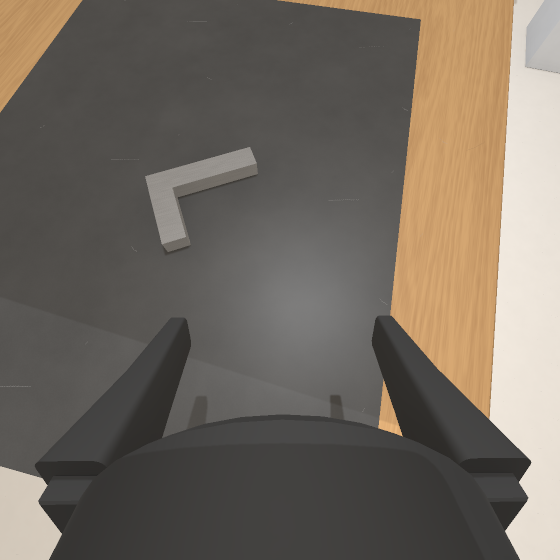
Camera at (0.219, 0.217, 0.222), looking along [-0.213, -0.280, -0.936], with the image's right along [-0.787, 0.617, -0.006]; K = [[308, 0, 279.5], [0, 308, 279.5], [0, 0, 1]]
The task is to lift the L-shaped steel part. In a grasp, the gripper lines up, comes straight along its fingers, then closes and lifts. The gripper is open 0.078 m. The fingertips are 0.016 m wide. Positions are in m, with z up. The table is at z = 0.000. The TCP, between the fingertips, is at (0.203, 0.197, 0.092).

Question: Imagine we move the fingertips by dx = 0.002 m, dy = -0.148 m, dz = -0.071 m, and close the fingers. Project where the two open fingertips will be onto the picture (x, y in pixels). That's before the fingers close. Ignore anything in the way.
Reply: (110, 201) and (211, 200)

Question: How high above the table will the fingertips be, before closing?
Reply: 0.021 m

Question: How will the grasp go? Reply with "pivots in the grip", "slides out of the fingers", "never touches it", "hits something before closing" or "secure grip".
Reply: never touches it
